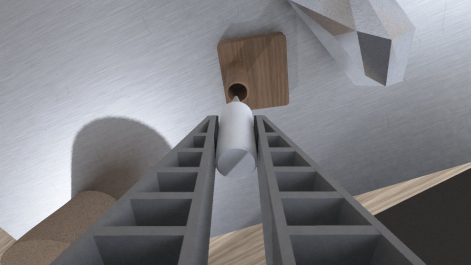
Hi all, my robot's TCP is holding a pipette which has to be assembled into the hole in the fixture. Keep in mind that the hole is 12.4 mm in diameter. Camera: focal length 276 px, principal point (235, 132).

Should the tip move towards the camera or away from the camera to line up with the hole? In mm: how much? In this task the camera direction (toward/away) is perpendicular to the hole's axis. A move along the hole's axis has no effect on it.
0.0 mm
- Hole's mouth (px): (237, 92)
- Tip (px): (236, 97)
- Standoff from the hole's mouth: 7.7 mm
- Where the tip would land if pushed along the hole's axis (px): (236, 92)
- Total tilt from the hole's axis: 0 deg
